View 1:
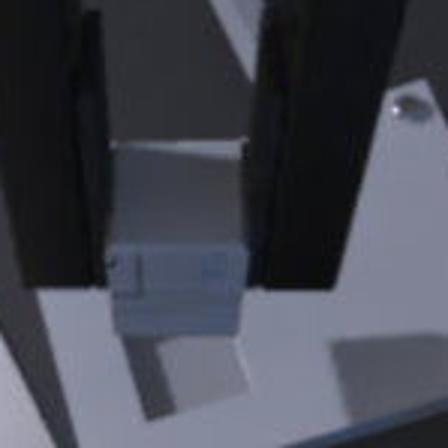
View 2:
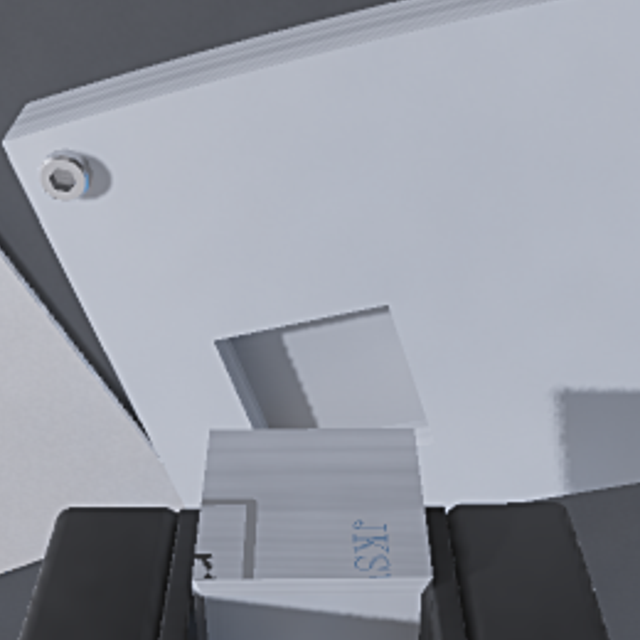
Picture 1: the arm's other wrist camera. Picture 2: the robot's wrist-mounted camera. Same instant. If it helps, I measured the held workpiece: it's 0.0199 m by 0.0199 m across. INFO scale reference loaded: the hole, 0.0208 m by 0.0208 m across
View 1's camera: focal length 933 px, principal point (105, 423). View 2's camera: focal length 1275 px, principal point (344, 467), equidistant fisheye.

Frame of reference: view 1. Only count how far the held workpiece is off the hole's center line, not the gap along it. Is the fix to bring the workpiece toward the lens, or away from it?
Toward the lens, 3 mm.
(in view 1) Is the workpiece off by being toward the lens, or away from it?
Away from the lens, 3 mm.
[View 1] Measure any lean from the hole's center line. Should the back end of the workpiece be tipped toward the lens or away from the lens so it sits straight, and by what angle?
Toward the lens, 6.1°
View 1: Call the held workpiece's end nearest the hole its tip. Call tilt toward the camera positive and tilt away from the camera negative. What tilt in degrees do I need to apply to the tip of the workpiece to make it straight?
-6.1°
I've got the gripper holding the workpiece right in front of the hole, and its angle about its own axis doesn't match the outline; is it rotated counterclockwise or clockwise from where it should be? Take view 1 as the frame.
It's rotated 16.9° clockwise from where it should be.
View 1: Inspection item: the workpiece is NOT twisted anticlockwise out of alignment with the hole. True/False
True
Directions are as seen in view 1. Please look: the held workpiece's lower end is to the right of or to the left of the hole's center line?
right
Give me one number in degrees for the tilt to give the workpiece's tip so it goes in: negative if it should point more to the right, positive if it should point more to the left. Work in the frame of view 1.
-7.2°
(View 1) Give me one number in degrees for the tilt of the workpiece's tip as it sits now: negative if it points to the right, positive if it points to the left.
+7.2°
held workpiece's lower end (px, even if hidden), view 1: (176, 287)
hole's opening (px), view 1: (183, 356)
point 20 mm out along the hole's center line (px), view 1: (173, 313)
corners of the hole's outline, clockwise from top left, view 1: (116, 325), (220, 292), (254, 389), (145, 423)
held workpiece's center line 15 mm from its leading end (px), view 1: (177, 232)
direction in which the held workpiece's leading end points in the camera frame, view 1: [0.06, 0.42, 0.91]
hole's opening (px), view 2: (326, 393)
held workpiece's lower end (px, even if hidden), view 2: (313, 505)
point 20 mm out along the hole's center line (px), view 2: (309, 511)
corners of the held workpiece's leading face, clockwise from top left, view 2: (220, 432), (403, 430), (398, 572), (230, 574)
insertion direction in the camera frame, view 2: [0.08, -0.67, 0.74]
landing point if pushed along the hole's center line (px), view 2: (332, 369)
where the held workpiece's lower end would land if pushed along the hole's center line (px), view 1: (187, 339)
